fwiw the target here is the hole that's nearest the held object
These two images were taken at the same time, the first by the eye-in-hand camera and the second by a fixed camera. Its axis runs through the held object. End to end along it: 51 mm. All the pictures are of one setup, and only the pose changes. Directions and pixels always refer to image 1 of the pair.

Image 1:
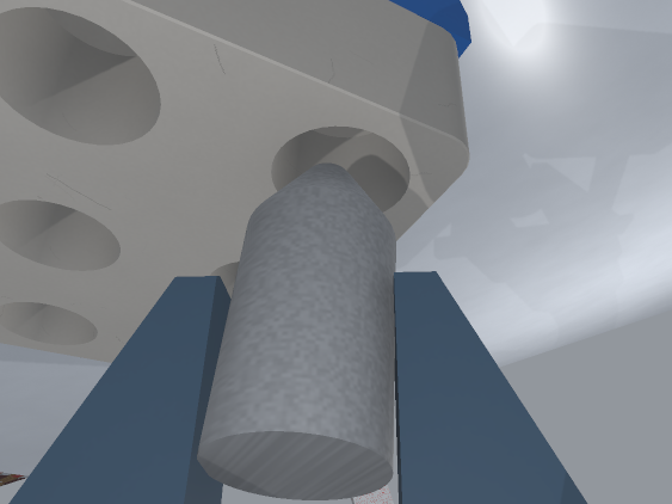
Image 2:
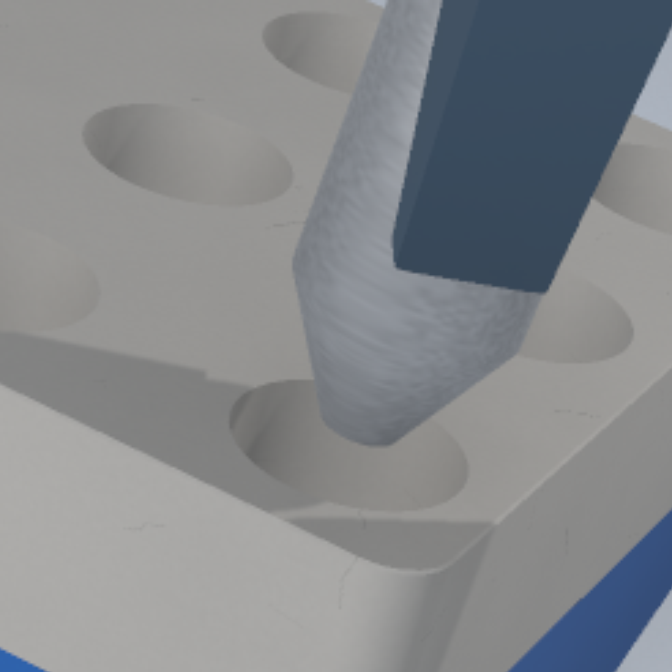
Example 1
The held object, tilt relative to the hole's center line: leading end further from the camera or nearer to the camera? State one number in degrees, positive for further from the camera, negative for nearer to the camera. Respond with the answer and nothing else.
5.7

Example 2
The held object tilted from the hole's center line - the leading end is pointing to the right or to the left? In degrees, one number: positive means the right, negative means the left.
2.5

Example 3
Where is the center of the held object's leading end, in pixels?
(328, 180)

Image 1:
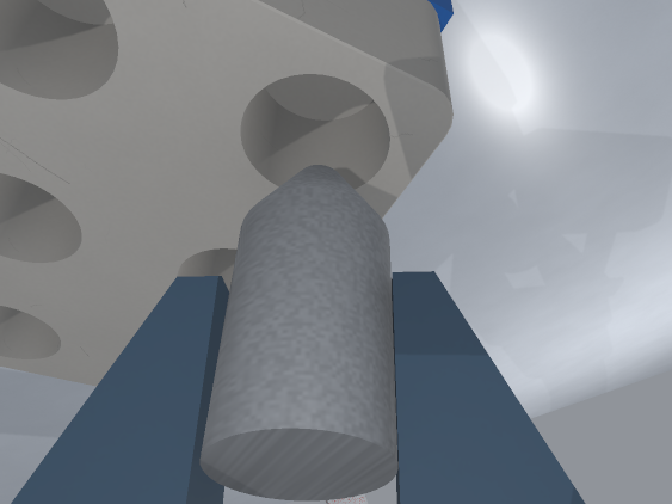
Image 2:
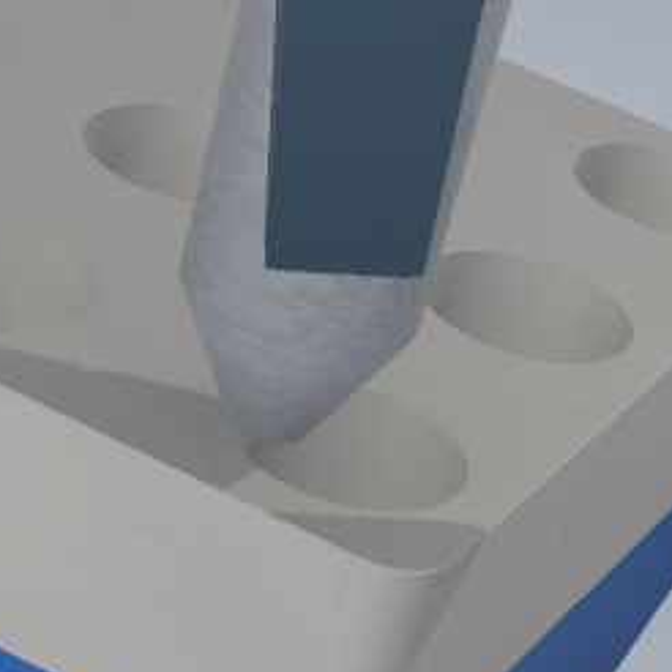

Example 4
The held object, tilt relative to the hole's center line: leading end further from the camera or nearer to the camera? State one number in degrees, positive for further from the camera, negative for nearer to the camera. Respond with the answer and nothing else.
0.0

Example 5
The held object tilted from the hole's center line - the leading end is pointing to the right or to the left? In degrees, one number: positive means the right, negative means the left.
0.0

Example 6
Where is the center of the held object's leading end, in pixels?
(319, 182)

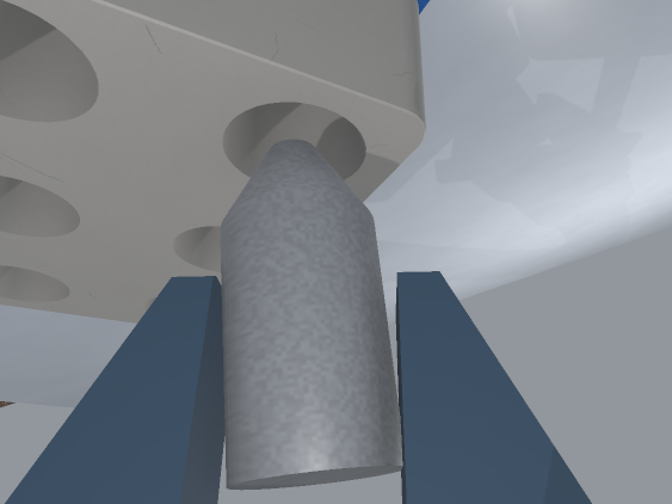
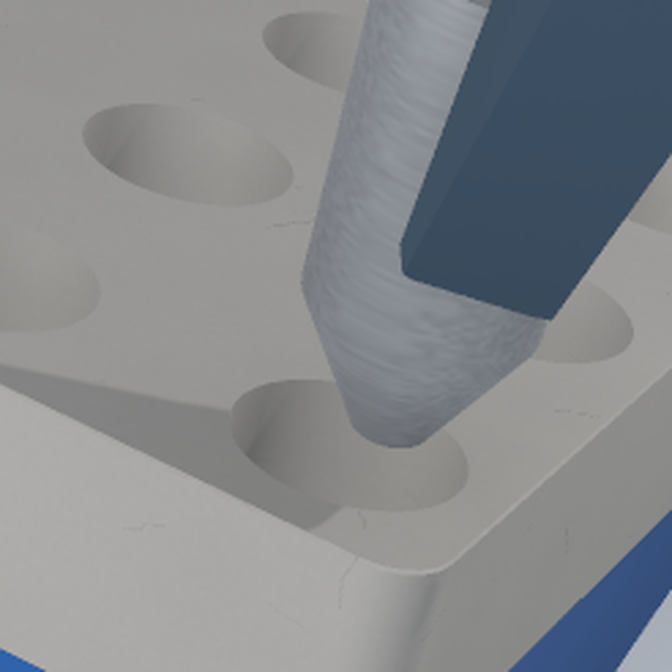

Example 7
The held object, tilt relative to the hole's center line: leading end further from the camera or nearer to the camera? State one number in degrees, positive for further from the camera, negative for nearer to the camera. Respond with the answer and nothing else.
-0.3

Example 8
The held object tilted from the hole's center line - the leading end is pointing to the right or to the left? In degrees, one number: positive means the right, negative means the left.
-5.9

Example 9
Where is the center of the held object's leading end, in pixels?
(292, 154)

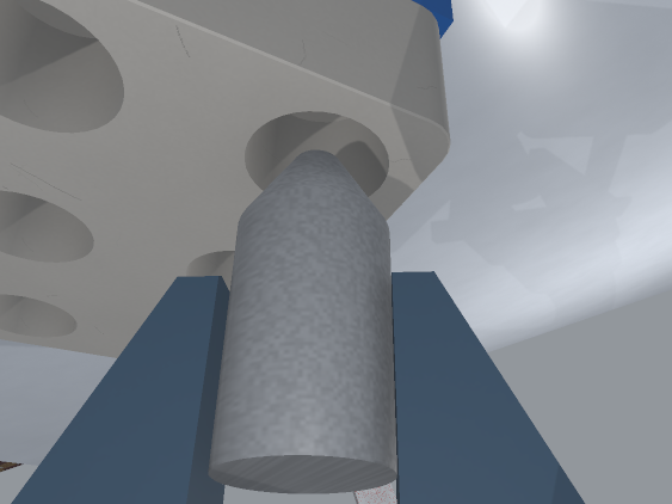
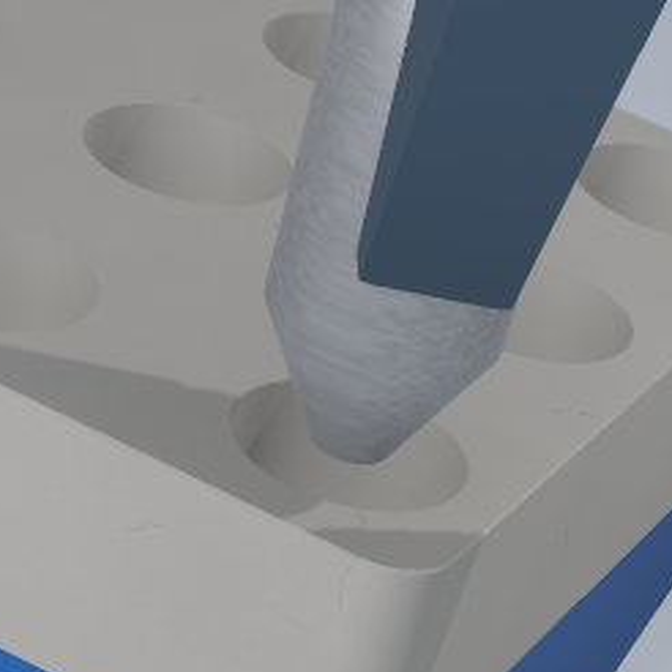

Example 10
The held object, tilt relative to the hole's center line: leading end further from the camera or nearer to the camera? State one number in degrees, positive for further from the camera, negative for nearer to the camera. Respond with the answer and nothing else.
0.0

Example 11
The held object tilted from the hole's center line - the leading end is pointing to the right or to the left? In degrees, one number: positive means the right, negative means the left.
0.0

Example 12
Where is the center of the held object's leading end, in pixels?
(317, 166)

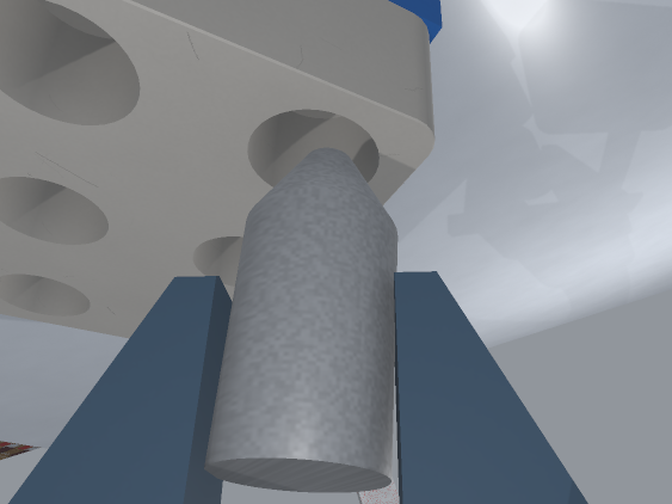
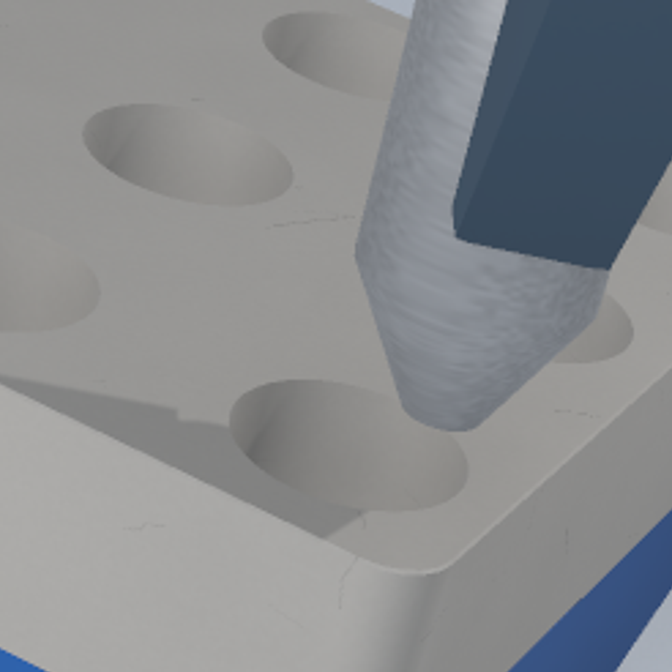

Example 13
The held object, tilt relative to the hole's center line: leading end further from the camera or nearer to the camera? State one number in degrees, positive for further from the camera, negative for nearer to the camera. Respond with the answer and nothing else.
-1.0

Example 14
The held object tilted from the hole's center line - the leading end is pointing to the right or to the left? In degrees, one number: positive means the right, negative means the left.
1.8

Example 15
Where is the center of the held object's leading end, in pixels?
(329, 163)

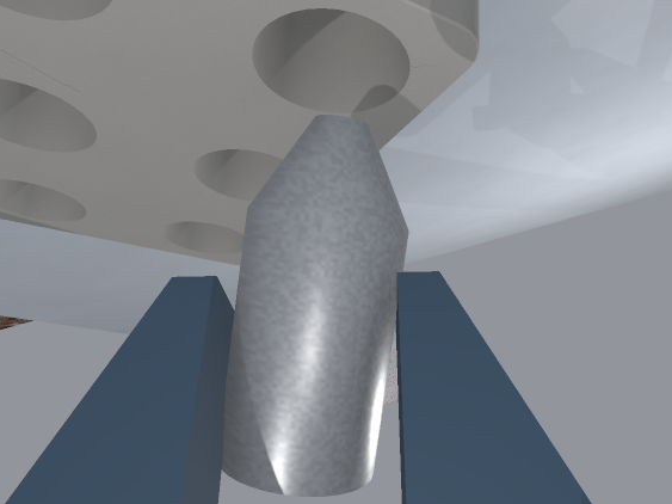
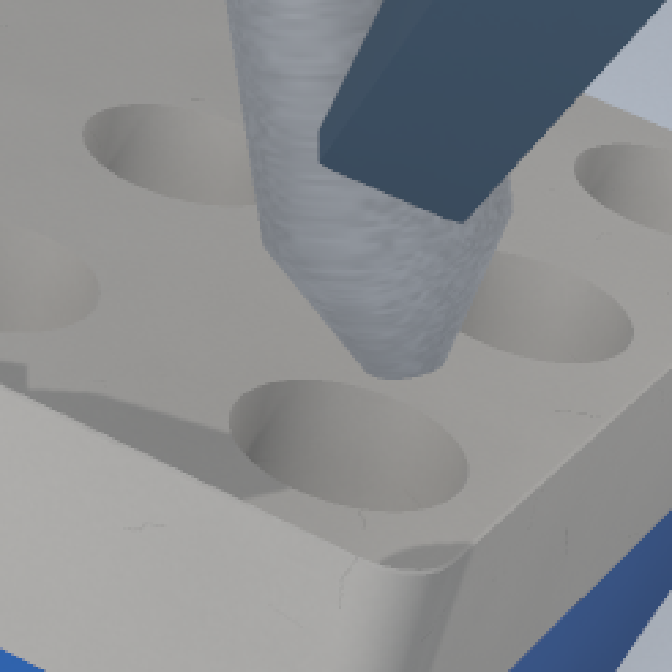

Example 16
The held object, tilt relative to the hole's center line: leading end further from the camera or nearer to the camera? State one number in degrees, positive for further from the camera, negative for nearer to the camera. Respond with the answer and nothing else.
-21.4

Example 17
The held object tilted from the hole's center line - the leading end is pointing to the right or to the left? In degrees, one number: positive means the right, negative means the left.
3.4

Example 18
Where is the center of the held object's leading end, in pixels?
(342, 121)
